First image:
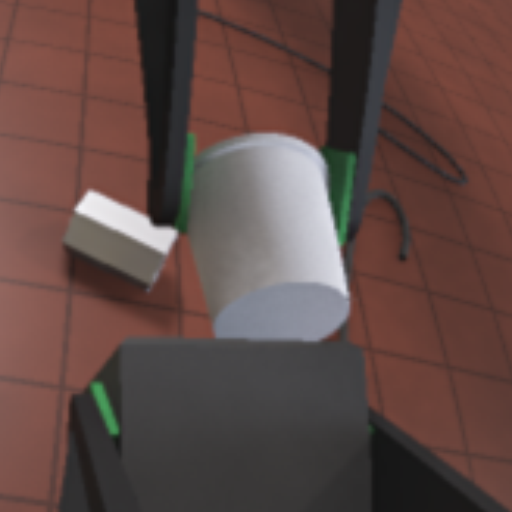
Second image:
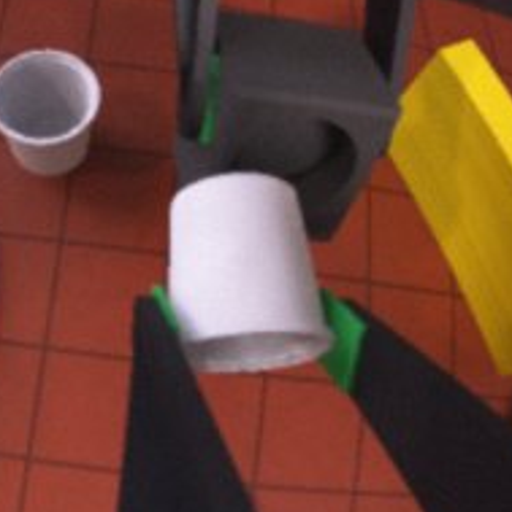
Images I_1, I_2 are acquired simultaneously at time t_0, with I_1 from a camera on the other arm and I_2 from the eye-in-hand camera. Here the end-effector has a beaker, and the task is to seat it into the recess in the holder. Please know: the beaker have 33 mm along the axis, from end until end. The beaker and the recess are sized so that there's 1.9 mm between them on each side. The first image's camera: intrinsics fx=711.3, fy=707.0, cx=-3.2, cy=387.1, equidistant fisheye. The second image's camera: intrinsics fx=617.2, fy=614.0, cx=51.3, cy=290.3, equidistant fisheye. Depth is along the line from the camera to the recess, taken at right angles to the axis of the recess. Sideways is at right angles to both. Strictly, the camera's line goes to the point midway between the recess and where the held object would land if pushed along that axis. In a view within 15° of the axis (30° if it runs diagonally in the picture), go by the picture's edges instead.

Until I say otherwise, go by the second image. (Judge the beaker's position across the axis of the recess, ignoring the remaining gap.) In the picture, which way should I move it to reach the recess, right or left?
right
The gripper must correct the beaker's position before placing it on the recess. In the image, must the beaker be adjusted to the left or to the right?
To the right
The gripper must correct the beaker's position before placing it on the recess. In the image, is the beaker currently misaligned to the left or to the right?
To the left
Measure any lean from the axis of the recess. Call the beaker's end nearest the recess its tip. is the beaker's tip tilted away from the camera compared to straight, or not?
no
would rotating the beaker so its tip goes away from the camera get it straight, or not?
yes
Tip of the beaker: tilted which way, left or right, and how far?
7° to the right
